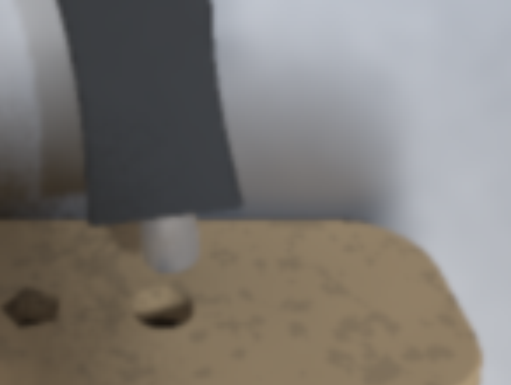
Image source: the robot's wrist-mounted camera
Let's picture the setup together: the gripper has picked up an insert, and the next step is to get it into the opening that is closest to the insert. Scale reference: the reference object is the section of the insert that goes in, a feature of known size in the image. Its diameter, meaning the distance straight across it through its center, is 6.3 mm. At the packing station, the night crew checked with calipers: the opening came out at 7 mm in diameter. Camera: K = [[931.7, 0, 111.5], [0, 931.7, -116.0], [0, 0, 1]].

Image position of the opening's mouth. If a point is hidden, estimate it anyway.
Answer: (162, 307)

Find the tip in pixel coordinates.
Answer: (171, 255)

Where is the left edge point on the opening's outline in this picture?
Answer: (130, 305)

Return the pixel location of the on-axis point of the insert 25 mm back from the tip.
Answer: (141, 42)

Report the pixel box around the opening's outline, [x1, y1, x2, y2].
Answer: [130, 286, 195, 329]

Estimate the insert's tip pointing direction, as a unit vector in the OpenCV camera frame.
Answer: [0.14, 0.97, 0.21]

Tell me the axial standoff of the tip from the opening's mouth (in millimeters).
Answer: 4.1 mm

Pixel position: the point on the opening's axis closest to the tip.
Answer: (162, 272)

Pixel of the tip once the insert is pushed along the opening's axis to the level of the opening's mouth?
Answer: (171, 289)

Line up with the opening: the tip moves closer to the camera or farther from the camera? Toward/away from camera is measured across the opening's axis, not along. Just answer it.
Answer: Closer

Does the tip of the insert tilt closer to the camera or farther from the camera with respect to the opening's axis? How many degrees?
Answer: Farther, 1°

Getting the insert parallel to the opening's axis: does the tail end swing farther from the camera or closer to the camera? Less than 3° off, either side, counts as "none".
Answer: none

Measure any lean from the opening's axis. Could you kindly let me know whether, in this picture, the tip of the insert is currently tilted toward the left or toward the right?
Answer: The tip is tilted toward the right.

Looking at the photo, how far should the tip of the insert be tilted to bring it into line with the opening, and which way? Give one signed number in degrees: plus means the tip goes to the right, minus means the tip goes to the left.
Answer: -8°
